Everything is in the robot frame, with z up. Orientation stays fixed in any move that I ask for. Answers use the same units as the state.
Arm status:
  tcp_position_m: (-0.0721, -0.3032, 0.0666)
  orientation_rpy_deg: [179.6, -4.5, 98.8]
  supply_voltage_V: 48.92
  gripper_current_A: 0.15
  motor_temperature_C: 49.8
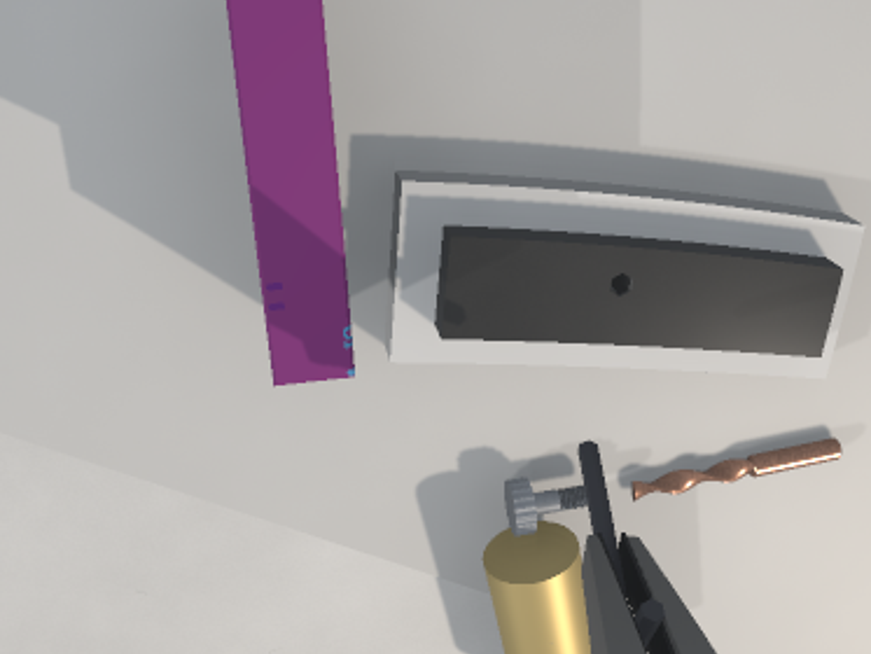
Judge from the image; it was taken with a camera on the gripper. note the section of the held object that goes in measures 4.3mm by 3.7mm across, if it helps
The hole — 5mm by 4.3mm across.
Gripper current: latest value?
0.15 A
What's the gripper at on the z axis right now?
0.0666
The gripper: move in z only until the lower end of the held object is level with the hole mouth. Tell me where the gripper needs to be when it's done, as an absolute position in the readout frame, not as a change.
(-0.0721, -0.3032, 0.0421)
